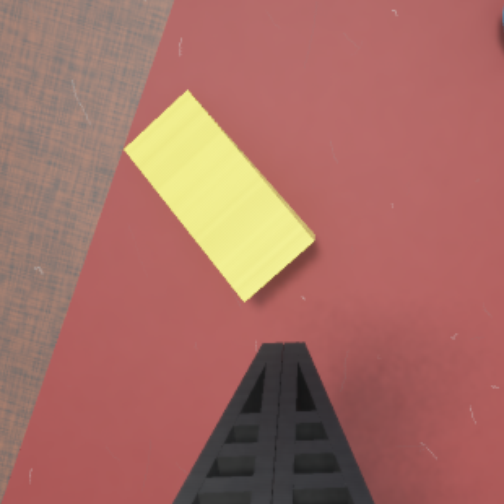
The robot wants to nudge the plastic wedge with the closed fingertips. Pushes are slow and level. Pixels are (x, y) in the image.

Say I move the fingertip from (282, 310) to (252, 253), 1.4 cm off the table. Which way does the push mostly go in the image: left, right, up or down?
up

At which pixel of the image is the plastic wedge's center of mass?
(236, 213)

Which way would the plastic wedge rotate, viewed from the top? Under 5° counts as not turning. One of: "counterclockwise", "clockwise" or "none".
none
